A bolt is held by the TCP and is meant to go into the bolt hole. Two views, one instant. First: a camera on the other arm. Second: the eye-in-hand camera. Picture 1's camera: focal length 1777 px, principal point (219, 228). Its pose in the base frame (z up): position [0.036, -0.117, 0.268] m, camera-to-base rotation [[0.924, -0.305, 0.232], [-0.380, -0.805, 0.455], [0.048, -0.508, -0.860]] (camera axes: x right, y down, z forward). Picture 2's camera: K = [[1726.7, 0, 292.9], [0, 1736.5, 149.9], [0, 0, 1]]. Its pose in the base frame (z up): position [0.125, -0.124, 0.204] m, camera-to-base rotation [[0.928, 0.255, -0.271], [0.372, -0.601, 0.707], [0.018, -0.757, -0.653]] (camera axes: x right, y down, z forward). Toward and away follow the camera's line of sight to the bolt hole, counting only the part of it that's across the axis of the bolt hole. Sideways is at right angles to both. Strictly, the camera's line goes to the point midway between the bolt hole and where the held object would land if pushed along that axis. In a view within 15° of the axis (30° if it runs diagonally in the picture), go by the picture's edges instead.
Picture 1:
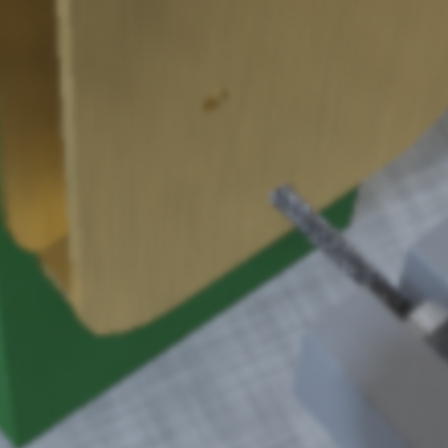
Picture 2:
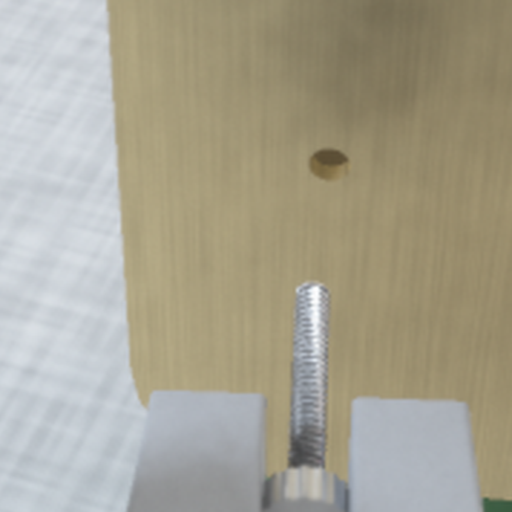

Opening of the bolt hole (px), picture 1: (216, 99)
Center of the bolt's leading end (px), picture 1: (277, 192)
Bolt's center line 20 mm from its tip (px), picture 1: (402, 310)
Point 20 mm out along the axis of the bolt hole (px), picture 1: (329, 221)
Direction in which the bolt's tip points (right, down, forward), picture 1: [-0.67, -0.65, 0.35]
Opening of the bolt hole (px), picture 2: (329, 164)
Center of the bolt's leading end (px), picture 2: (312, 292)
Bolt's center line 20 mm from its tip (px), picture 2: (306, 477)
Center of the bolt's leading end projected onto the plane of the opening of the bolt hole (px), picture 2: (325, 200)
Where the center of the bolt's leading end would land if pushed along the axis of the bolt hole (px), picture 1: (212, 122)
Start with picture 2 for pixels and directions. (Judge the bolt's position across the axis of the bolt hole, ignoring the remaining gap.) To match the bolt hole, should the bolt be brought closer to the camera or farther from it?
Closer
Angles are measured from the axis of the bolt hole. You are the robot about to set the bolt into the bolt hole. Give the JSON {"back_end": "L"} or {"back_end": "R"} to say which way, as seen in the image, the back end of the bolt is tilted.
{"back_end": "R"}
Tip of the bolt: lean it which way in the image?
Right
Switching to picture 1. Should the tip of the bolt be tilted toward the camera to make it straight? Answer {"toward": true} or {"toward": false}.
{"toward": false}
